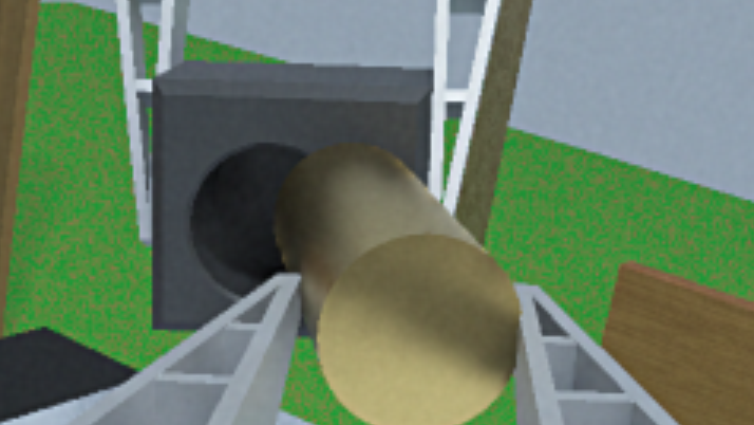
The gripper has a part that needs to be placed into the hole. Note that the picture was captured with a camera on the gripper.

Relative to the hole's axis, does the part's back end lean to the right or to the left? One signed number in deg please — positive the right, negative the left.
11
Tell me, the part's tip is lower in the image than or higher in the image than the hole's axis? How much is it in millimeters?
2 mm higher
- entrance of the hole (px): (268, 227)
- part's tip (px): (350, 218)
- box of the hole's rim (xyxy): [190, 147, 348, 304]
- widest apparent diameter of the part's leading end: 154 px
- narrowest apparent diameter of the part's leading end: 147 px
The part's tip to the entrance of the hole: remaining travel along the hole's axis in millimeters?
Unclear from nearly end-on: roughly 0 to 17 mm. A side view would help.
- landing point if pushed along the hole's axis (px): (352, 211)
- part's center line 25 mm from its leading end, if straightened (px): (336, 258)
